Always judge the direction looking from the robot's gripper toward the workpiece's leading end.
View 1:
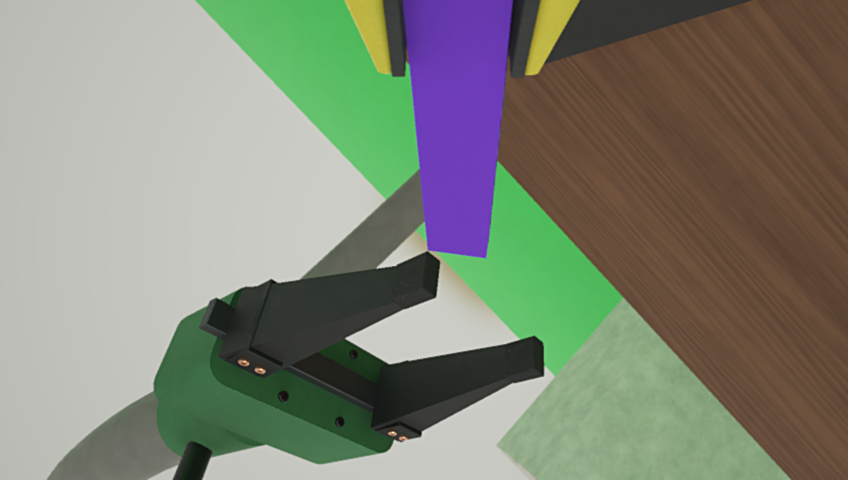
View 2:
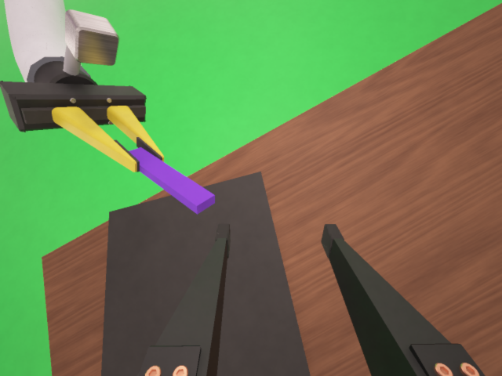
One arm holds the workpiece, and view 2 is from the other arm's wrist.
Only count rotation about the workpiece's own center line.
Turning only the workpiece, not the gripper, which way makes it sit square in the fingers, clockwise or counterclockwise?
counterclockwise
